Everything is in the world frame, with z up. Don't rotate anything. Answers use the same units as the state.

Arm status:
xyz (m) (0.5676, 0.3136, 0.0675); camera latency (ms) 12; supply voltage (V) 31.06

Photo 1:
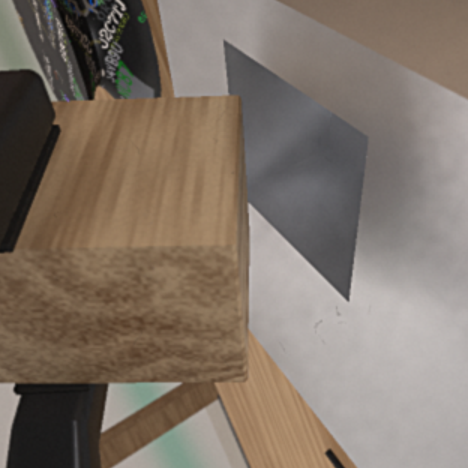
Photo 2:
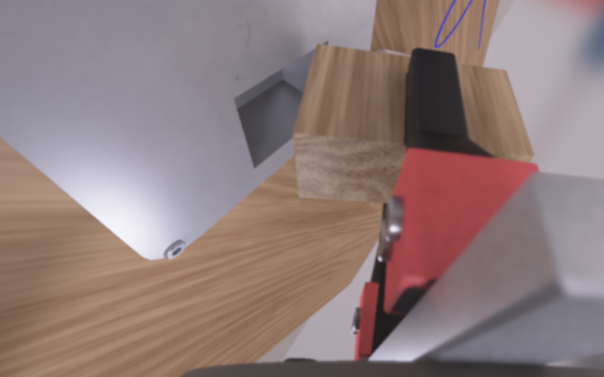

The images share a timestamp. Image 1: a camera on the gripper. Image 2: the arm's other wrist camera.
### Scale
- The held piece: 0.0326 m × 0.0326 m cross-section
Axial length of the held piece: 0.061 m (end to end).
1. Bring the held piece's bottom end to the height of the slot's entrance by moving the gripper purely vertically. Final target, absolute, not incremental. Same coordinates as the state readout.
(0.5676, 0.3136, 0.0561)

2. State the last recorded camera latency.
12 ms

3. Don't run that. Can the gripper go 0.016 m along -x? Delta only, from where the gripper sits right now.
(-0.0160, 0.0000, 0.0000)
